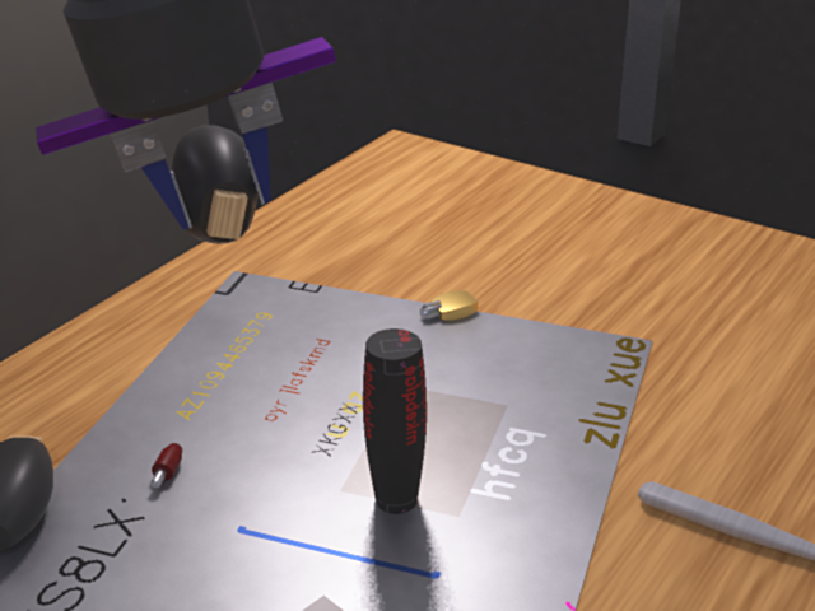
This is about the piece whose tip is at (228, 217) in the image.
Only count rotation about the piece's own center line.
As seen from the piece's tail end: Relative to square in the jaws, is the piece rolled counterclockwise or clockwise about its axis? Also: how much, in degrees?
counterclockwise, 27°
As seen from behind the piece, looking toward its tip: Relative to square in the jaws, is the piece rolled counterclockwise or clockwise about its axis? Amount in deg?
counterclockwise, 27°
